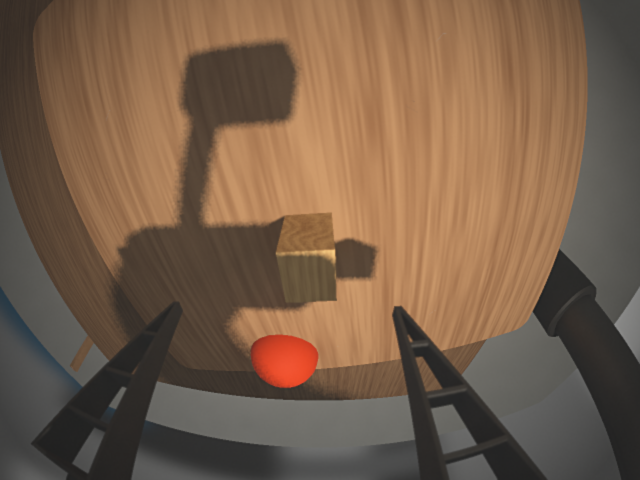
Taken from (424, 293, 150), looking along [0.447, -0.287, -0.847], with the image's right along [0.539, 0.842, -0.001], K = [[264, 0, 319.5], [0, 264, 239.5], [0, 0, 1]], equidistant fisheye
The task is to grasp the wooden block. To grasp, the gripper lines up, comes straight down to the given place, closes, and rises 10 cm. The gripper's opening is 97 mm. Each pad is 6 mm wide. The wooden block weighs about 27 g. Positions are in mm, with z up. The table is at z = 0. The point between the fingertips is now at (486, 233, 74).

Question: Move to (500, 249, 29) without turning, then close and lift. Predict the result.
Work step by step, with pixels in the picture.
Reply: Open fingertips: (243, 256) and (409, 256)
Their height above the table: 29 mm
Way in: clear.
The fingers overlap it by 13 mm from their tips.
Width at the pads: 29 mm
Once gripped, the pads press on it head-on.
Weight: about 27 g
Center of mass: (309, 256), 5 mm horizontally from the middle of where it's gripped
The pads can hold that.
Answer: It's held firmly, and lifts cleanly.

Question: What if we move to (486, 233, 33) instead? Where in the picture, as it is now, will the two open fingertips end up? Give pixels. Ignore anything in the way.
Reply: (208, 256) and (377, 256)

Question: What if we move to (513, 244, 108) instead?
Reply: (217, 395) and (451, 389)

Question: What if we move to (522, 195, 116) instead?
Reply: (172, 421) and (359, 439)

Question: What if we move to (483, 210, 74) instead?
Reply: (154, 315) and (344, 325)
